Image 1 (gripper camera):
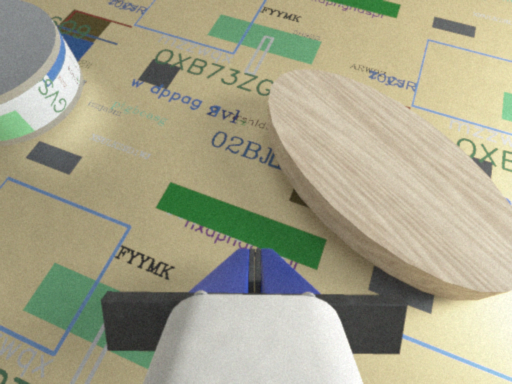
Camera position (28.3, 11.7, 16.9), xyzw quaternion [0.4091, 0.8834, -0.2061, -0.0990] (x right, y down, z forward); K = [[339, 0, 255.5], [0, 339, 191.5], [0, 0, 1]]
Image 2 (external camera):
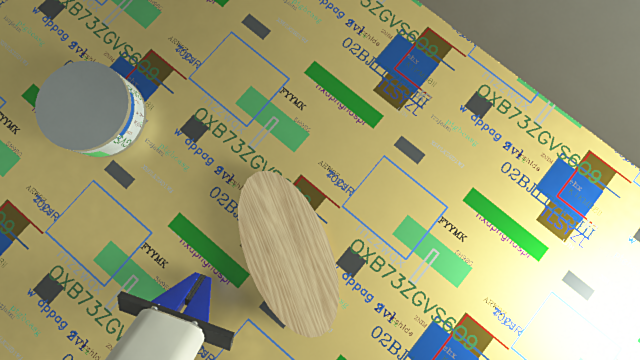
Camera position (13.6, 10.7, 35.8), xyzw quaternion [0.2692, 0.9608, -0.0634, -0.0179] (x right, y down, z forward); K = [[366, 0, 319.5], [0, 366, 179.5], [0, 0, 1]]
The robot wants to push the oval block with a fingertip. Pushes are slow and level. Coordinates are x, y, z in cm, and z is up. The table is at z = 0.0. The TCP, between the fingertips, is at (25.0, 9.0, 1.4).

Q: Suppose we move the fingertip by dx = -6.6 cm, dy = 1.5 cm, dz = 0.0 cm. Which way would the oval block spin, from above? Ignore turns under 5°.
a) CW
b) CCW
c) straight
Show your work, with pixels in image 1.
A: The push goes from (254, 257) to (360, 181).
In image 1, it goes mostly right.
The center of mass is at (377, 173).
The push's line passes through the center of mass.
Pushing right, through the center of mass, slides it with almost no turn.
Answer: c
